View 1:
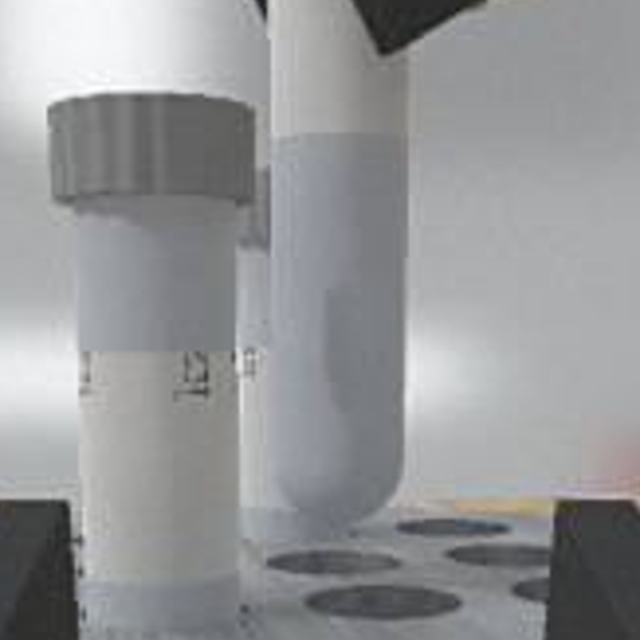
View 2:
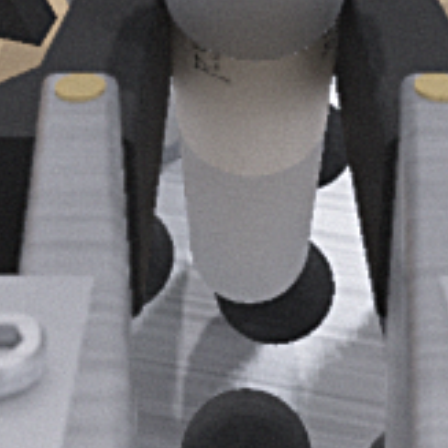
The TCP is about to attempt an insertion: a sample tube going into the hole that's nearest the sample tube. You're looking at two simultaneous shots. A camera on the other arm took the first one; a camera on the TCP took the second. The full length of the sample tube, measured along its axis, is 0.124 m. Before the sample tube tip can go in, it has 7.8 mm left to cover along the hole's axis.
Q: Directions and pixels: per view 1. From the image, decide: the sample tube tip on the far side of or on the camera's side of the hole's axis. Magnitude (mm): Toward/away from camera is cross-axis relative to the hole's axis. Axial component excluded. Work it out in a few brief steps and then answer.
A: View 1: leading end at [338, 522], hole at [333, 562]
View 2: leading end at [248, 263], hole at [274, 284]
Let g be the gap along the axis, d the offset away from view 1's camera, and s the offset to the right in view 1
s ≈ 0.7 mm
In view 1 it looks 6.7 mm out along the axis: 0.98 g + 0.18 d = 6.7
In view 2 it looks -5.3 mm across the axis (right is positive): 0.95 d - 0.31 s = -5.3
Solving: g = 7.8 mm, d = -5.4 mm
Answer: 5.4 mm to the camera's side
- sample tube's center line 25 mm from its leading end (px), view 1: [338, 373]
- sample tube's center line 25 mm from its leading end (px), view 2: [249, 209]
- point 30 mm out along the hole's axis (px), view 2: [279, 224]
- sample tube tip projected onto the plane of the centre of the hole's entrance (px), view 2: [248, 277]
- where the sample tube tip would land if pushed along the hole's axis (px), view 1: [338, 568]
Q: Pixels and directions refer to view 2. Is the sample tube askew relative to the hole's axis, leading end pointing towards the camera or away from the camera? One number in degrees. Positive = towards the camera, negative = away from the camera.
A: 0
